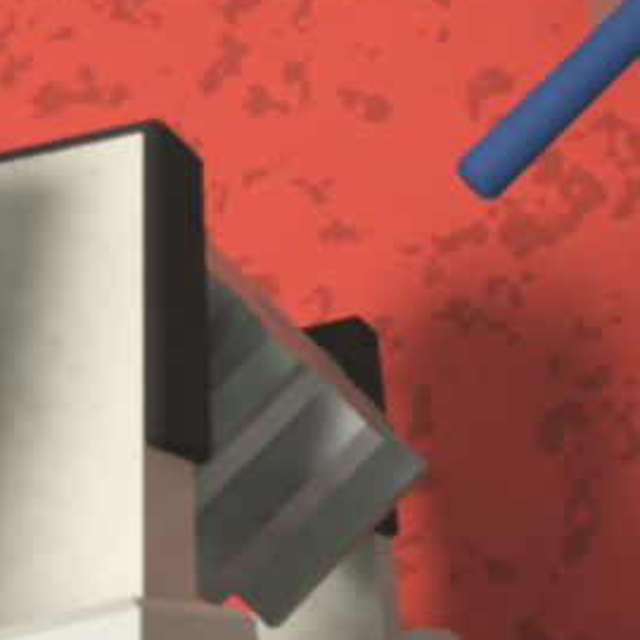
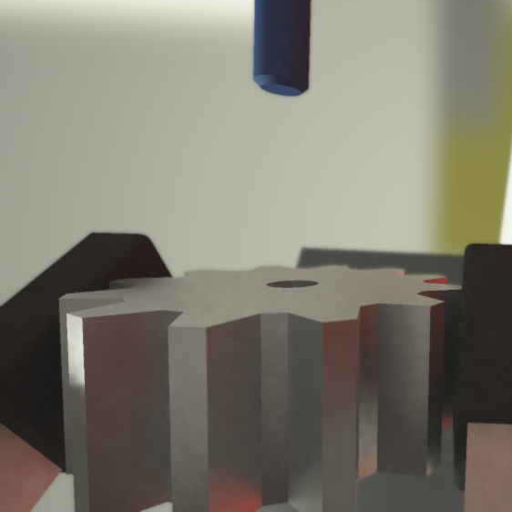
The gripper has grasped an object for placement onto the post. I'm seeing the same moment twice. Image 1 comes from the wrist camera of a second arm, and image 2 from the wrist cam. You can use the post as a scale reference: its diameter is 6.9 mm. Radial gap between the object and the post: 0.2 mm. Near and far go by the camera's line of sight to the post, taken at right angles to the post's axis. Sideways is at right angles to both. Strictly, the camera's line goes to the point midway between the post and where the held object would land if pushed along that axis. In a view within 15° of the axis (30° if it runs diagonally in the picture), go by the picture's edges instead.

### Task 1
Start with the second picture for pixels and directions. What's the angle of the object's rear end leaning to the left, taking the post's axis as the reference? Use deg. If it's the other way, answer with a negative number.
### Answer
-1

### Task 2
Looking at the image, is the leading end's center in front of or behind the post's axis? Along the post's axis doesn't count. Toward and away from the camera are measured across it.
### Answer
behind

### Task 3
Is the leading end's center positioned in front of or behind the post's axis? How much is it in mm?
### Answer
5.0 mm behind

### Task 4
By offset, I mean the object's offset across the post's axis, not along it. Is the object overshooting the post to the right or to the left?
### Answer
right
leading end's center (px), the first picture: (275, 316)
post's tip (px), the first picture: (471, 185)
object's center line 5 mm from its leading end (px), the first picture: (242, 348)
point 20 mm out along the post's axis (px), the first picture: (349, 304)
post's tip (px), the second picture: (281, 90)
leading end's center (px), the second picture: (293, 283)
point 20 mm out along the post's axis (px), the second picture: (278, 240)
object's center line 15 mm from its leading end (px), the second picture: (293, 381)
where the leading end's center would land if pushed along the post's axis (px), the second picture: (297, 102)
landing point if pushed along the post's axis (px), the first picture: (440, 159)
